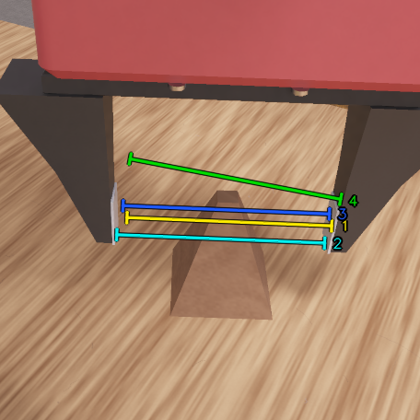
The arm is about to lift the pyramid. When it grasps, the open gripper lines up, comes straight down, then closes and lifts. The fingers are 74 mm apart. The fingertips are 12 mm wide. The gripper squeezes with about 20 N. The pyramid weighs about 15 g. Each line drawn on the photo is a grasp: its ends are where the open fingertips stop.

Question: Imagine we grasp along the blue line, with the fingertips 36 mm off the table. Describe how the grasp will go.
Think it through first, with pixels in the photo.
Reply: Open fingertips: (123, 205) and (329, 213)
Way in: clear.
The fingers overlap it by 6 mm from their tips.
Width at the pads: 11 mm
Once gripped, the pads press on it about 20° from head-on.
Weight: about 15 g
Center of mass: (221, 258), 0 mm horizontally from the middle of where it's gripped
The pads can hold that.
Answer: It's held firmly, and lifts cleanly.
